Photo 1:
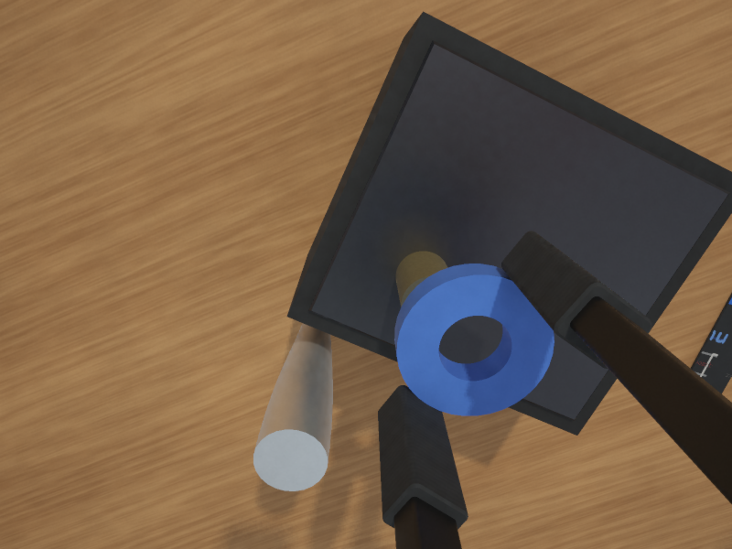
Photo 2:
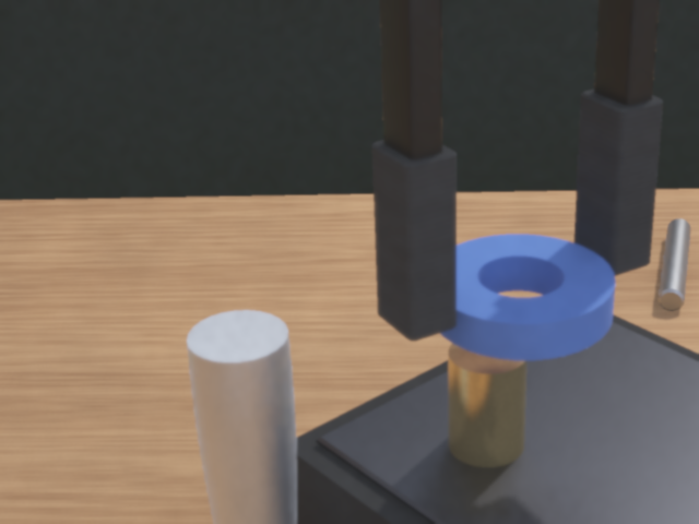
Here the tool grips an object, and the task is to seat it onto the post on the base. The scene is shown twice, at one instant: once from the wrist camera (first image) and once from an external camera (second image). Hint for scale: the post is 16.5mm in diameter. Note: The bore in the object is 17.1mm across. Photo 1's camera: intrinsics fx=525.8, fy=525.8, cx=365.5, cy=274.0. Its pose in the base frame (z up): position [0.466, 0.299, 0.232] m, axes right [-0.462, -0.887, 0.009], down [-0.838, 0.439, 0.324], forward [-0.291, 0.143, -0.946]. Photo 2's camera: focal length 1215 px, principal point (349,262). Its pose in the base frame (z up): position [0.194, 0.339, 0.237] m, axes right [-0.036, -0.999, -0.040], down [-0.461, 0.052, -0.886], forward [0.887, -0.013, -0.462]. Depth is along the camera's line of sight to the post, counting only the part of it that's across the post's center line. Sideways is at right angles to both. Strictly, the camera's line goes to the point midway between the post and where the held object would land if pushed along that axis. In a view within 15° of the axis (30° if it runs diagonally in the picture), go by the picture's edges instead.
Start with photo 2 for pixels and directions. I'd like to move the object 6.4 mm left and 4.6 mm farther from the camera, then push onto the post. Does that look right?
Yes. It's already straight, so go ahead.
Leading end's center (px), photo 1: (468,333)
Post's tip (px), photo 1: (431,305)
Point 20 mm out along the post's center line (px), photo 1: (442,337)
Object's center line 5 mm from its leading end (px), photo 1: (472,342)
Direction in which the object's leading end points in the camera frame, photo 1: [-0.01, -0.33, 0.94]
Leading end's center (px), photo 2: (519,311)
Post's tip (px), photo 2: (487,352)
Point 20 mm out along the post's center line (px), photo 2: (488,268)
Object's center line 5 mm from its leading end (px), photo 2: (520,290)
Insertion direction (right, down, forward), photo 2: [0.04, 0.89, 0.46]
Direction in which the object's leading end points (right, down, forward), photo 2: [0.04, 0.88, 0.47]
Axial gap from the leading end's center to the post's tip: 12.7 mm
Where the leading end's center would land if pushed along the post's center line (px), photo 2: (518,365)
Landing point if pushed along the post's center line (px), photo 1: (459,313)
